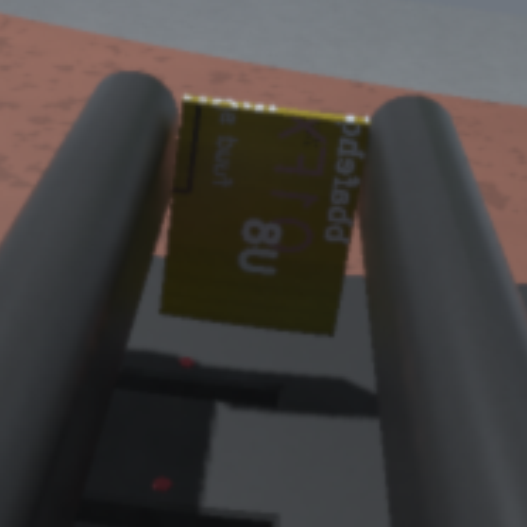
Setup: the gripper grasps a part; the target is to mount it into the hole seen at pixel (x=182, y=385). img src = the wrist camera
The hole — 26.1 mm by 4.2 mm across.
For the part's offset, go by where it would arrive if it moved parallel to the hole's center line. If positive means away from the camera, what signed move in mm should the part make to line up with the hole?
-6 mm

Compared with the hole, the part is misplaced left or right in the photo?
Right

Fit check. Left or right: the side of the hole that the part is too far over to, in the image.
Right

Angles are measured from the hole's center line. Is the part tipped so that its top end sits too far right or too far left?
right

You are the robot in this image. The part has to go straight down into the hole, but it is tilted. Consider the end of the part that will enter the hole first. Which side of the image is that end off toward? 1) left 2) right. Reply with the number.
1

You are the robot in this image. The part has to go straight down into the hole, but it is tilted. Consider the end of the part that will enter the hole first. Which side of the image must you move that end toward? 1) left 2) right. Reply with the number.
2
